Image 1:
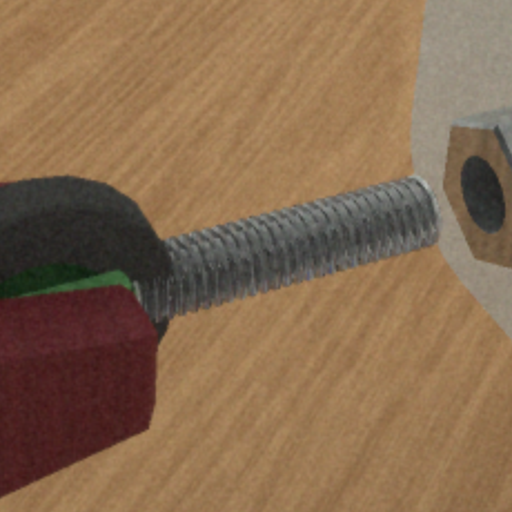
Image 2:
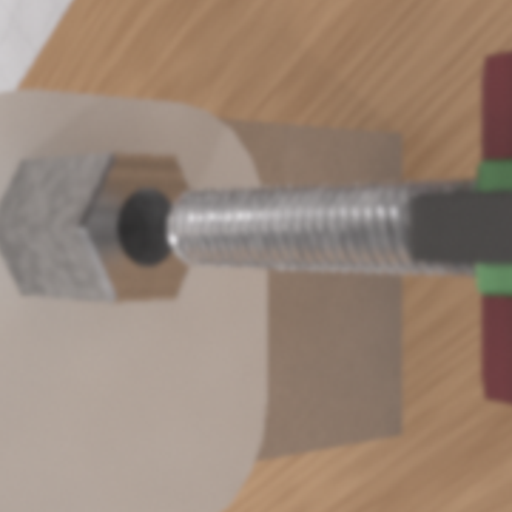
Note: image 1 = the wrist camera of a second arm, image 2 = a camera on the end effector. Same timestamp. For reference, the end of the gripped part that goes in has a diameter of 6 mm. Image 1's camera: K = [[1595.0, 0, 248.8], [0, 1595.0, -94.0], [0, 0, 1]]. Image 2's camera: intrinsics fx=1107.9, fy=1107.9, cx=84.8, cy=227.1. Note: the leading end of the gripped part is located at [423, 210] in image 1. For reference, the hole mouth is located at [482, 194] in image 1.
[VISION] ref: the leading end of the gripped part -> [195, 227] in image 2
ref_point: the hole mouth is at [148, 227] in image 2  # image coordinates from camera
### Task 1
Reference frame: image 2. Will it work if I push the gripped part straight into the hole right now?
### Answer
Yes. It's lined up and straight, so guide it straight in.
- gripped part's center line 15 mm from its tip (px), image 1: [254, 255]
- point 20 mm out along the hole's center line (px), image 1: [261, 253]
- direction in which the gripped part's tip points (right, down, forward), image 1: [0.90, -0.15, 0.41]
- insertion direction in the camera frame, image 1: [0.90, -0.15, 0.41]
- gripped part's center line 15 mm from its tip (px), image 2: [352, 227]
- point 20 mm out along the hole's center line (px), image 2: [345, 227]
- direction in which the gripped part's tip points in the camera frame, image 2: [-0.60, 0.00, 0.80]
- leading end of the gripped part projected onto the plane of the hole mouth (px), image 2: [148, 227]
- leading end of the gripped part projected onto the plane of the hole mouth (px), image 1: [482, 194]
